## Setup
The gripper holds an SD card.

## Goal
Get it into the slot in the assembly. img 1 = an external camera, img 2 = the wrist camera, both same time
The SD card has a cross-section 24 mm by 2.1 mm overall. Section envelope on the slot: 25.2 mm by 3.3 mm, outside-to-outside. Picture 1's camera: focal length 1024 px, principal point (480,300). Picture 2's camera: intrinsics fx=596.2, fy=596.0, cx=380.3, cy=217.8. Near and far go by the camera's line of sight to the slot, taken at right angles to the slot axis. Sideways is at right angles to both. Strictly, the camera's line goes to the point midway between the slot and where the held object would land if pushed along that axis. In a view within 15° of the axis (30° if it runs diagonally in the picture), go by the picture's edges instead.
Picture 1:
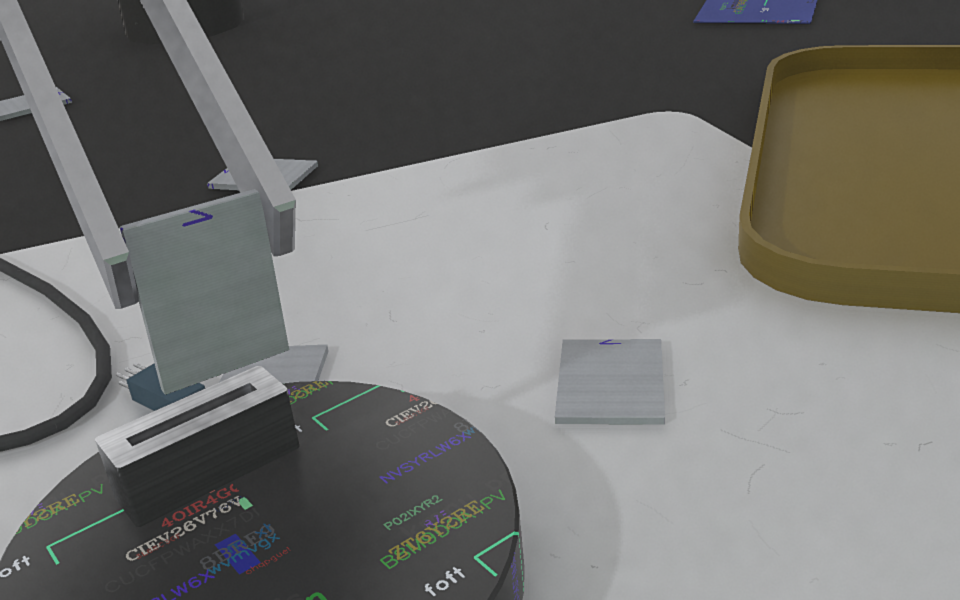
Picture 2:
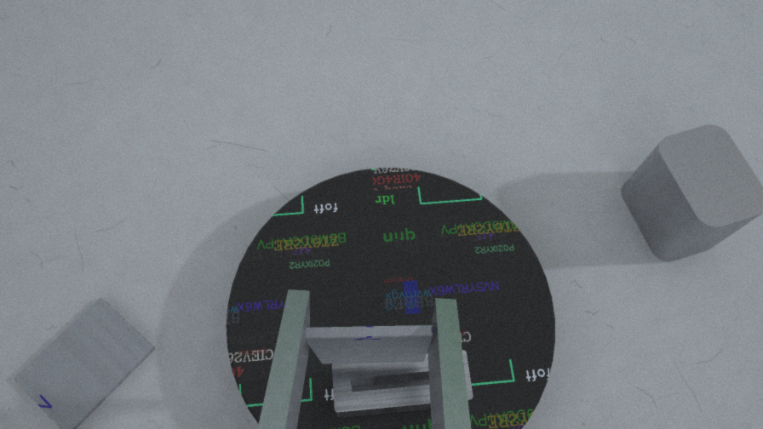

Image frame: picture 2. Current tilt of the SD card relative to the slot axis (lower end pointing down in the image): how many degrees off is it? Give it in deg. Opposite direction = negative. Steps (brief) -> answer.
Lower end at (372,358)
30 mm back along its center line: (368,333)
If it were straight, that would be at (373,328)
The difference has a component of 4.8 px down in the image
At about 5.2 px/mm, that's 4.8 / 5.2 = 0.9 mm
Its top leans asin(0.9 / 30) = 2° that way, so its lower end points up in the image
Answer: -2
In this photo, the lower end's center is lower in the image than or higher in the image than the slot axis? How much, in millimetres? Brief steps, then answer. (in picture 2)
Lower end at (372,358), slot at (401,380)
Gap along the axis ≈ 8.6 mm
Pushed straight in, it lands at (372,364)
Its miss has a component of 15.5 px up in the image
Scale that way ≈ 4.09 px/mm
Offset = 15.5 / 4.09 = 3.8 mm
Answer: 3.8 mm higher
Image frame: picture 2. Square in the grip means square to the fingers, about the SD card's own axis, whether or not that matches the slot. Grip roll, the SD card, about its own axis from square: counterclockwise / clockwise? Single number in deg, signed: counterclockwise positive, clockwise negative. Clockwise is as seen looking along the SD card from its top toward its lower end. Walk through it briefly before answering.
Across its lower end, its midline runs from (322,359) to (423,357)
Square in the fingers, that would run from (322,355) to (423,360)
So it's rolled about 4° counterclockwise
Answer: 4
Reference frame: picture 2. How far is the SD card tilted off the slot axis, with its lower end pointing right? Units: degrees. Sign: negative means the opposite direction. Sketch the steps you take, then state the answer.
Lower end at (372,358)
30 mm back along its center line: (368,333)
If it were straight, that would be at (373,328)
The difference has a component of 5.1 px left
At about 5.24 px/mm, that's 5.1 / 5.24 = 1.0 mm
Its top leans asin(1.0 / 30) = 2° that way, so its lower end points right
Answer: 2
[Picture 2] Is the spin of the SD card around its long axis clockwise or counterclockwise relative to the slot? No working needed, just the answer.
clockwise
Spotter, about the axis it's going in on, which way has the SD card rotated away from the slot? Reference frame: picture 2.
Clockwise
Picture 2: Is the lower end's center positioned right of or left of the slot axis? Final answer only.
left
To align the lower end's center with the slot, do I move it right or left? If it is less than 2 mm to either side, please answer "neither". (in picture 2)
right
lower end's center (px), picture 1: (227,370)
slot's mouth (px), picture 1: (193,413)
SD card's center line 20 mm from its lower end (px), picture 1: (205,272)
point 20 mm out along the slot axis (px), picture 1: (167,322)
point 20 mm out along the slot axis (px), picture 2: (406,366)
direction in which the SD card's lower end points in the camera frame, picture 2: [0.02, 0.37, 0.93]
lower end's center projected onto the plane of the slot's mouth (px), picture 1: (236,408)
